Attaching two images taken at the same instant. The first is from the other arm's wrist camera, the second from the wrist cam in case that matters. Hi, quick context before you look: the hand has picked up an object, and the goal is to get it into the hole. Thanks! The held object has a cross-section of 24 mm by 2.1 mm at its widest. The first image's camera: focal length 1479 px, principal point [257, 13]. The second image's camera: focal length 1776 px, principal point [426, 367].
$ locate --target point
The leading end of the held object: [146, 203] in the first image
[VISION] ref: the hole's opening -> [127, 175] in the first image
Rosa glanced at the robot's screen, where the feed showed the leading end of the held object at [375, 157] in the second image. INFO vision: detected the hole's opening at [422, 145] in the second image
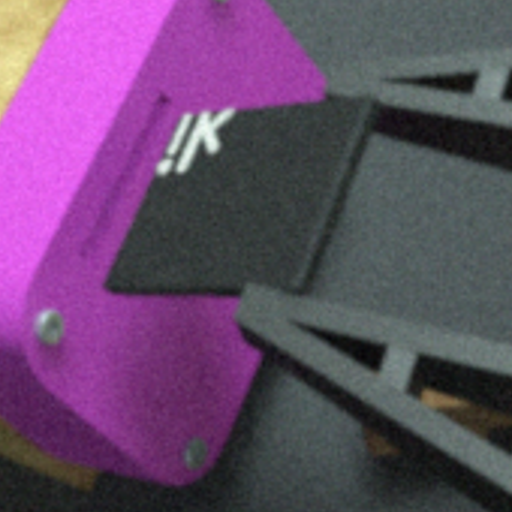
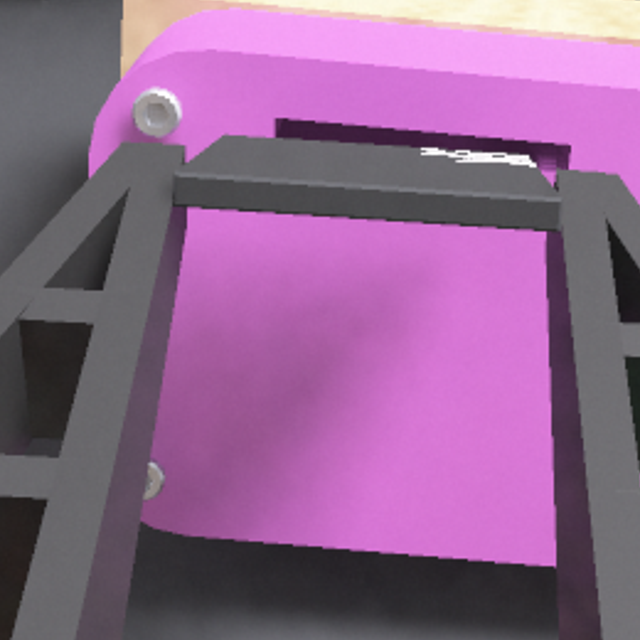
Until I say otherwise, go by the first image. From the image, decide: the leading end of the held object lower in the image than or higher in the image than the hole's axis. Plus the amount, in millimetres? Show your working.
Leading end at [146, 203], hole at [127, 175]
Gap along the axis ≈ 5.4 mm
Pushed straight in, it lands at [114, 200]
Its miss has a component of 26.0 px down in the image
Scale that way ≈ 8.15 px/mm
Offset = 26.0 / 8.15 = 3.2 mm
Answer: Lower, 3.2 mm
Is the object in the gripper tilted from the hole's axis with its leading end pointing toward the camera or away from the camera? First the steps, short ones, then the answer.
If it were straight, the object would be seen about 48° from end-on
It's seen about 40° from end-on
Its tail end leans 48 - 40 = 8° toward the camera, so its leading end points away from the camera
Answer: Away
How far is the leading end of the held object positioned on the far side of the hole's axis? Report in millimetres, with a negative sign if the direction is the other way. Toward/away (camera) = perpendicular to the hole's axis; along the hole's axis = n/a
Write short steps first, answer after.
The first image: leading end at [146, 203], hole at [127, 175]
The second image: leading end at [375, 157], hole at [422, 145]
Let g be the gap along the axis, d the offset away from the first image's camera, and s the offset downward in the first image
s ≈ 3.2 mm
In the first image it looks 2.6 mm out along the axis: 0.73 g + 0.68 d - 0.01 s = 2.6
In the second image it looks 1.0 mm out along the axis: 0.24 g + 0.87 d + 0.43 s = 1.0
Solving: g = 5.4 mm, d = -1.9 mm
Answer: -1.9
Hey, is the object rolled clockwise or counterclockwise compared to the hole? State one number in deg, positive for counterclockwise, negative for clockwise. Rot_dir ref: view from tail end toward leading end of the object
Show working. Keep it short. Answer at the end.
Across its leading end, its midline runs from [106, 291] to [184, 120]
Matched to the hole, that would run from [104, 289] to [186, 122]
So it's rolled about 1° counterclockwise
Answer: 1
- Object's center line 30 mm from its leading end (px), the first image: [328, 193]
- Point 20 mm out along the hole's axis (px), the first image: [253, 182]
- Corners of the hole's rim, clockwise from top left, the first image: [161, 90], [171, 102], [90, 265], [79, 254]
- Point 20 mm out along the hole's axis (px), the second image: [421, 212]
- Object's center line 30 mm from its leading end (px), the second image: [368, 199]
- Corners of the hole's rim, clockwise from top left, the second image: [275, 117], [571, 144], [567, 173], [273, 146]
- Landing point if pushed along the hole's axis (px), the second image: [377, 141]
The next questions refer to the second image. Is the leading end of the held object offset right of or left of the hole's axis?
Left
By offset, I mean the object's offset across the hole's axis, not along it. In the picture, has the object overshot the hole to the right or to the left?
It has overshot to the left.
